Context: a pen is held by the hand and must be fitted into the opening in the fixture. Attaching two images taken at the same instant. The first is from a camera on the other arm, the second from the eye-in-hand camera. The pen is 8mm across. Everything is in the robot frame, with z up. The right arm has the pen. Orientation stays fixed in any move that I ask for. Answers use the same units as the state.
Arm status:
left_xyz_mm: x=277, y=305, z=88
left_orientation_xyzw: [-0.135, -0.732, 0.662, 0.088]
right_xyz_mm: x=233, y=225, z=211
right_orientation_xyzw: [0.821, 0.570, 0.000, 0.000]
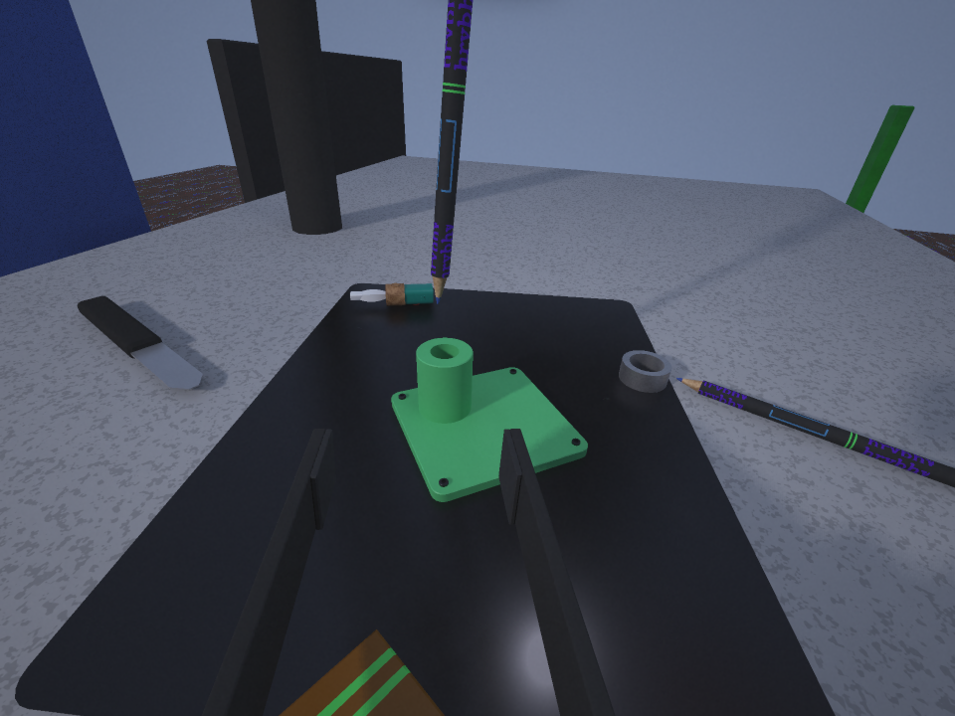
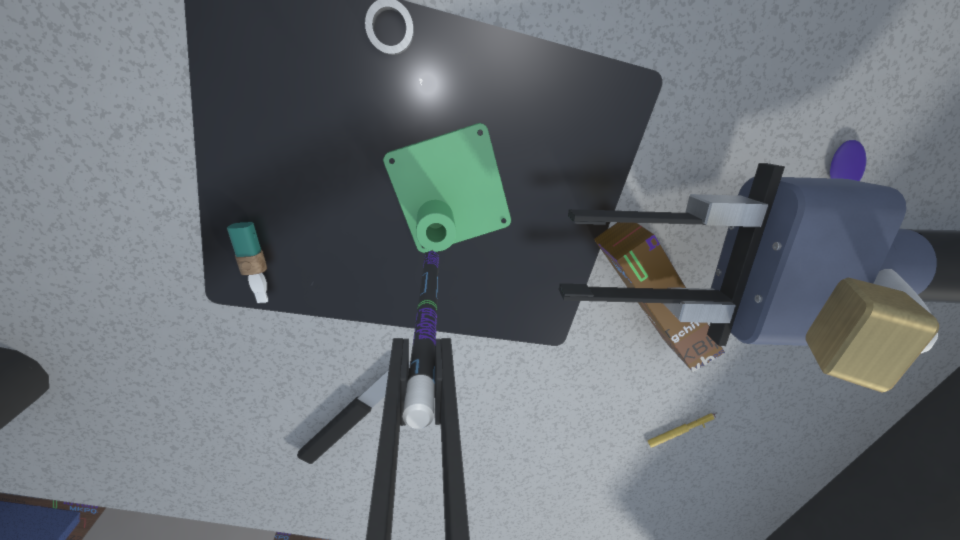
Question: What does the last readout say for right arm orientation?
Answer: [0.821, 0.570, 0.000, 0.000]
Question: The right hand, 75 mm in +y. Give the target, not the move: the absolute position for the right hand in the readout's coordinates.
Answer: x=233, y=300, z=211
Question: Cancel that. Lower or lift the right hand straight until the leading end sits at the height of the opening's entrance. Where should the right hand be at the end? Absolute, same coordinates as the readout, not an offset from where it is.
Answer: x=233, y=225, z=188
